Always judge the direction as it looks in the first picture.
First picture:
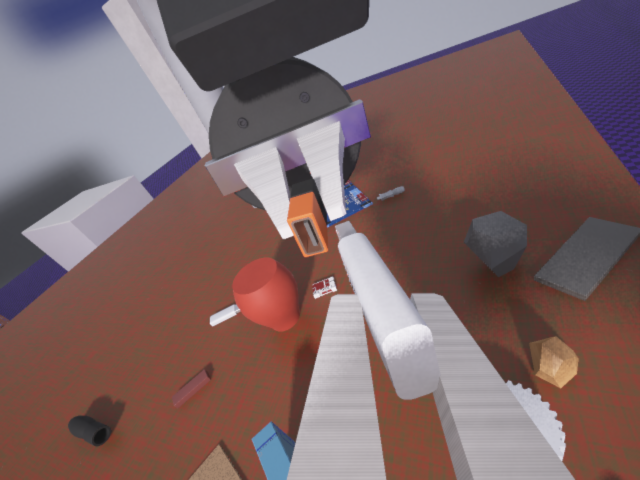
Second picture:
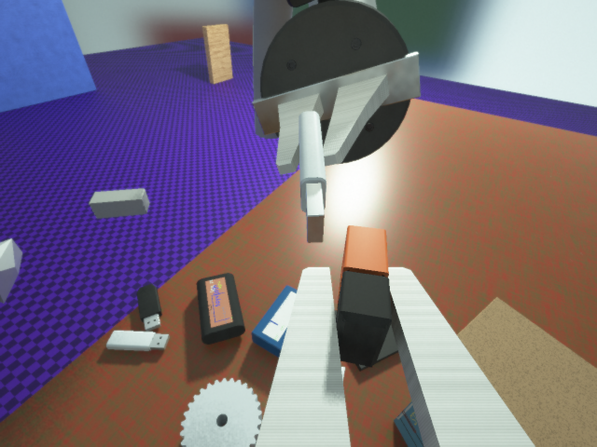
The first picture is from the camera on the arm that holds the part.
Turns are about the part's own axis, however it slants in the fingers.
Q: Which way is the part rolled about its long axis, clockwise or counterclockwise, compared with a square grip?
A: counterclockwise
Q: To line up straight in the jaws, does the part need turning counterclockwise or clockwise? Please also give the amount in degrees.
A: 18° clockwise
